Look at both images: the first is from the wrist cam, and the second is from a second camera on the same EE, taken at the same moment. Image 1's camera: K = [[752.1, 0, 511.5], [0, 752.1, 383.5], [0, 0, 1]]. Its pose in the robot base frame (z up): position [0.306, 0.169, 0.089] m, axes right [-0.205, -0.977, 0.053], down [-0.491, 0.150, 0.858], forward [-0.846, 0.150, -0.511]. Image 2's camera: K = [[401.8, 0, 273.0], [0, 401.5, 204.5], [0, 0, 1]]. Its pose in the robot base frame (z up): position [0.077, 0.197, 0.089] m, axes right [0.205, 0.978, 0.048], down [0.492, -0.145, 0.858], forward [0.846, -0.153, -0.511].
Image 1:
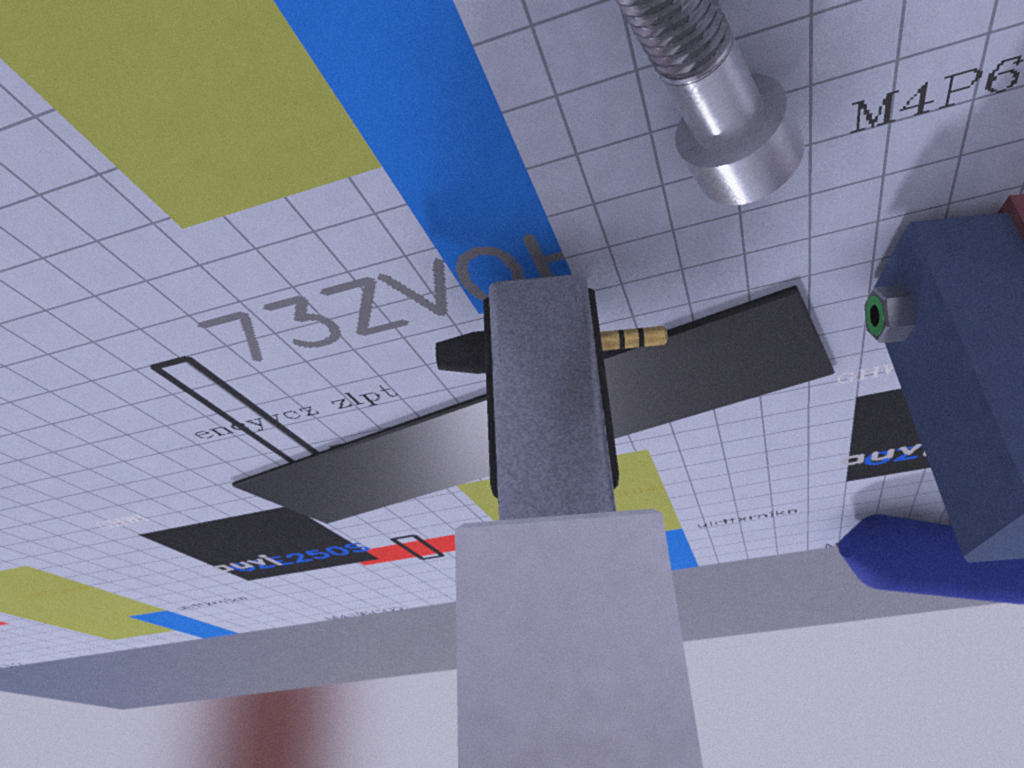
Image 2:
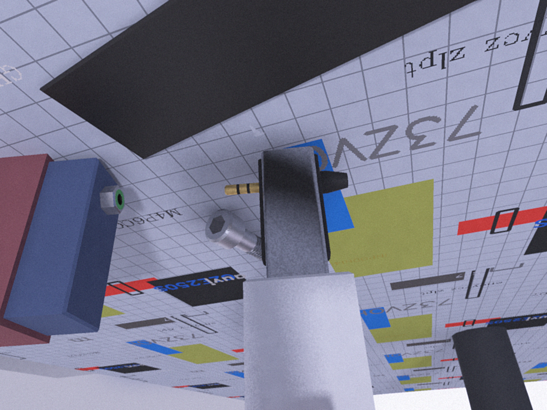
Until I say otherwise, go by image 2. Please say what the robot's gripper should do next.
It's lined up and straight, so guide it straight in.
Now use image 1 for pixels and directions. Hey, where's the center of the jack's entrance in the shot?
(874, 315)
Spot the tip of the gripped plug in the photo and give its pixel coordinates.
(666, 335)
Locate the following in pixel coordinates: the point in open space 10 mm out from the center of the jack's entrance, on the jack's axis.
(818, 320)
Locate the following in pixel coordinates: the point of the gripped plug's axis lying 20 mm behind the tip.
(556, 345)
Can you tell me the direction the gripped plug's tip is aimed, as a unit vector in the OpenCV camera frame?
[0.99, -0.09, -0.04]
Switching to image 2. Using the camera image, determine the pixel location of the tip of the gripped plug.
(225, 190)
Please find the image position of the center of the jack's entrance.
(119, 199)
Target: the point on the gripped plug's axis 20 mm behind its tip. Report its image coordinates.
(282, 185)
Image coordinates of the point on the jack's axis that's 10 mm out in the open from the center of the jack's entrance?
(147, 197)
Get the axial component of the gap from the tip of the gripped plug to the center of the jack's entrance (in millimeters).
37 mm
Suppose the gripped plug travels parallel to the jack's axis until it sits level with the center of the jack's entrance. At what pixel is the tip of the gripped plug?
(119, 199)
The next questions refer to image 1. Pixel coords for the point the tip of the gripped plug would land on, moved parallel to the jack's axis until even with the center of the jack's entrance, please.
(874, 316)
